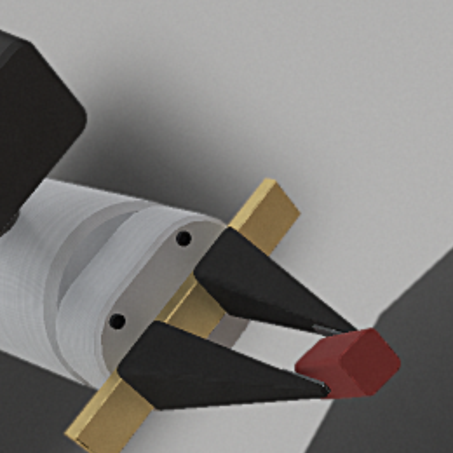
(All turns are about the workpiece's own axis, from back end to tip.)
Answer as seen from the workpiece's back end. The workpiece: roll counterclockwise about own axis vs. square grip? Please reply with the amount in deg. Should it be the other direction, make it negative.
10.2
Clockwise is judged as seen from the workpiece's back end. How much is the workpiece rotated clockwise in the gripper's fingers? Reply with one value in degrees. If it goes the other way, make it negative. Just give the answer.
-10.2
